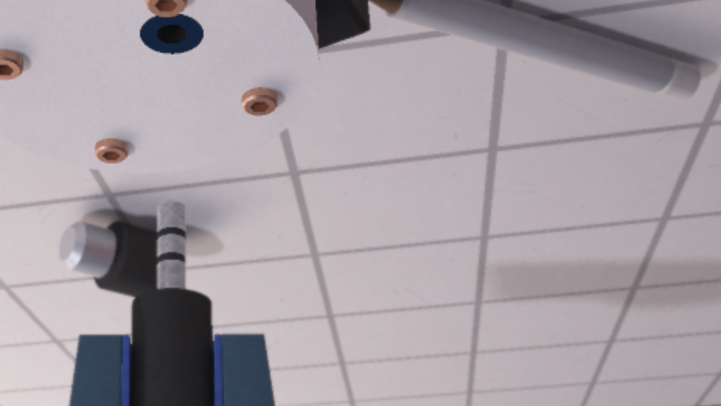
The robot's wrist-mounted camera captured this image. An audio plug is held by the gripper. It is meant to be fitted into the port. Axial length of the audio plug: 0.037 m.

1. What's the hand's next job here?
It's lined up and straight, so guide it straight in.
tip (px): (171, 204)
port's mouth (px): (171, 34)
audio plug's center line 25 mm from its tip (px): (172, 388)
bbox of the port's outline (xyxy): [156, 24, 186, 43]
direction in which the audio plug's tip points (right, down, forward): [-0.01, -0.93, 0.37]
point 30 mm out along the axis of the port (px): (172, 227)
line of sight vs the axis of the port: 52°
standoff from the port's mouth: 27 mm
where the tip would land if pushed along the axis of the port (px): (170, 32)
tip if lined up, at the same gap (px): (172, 205)
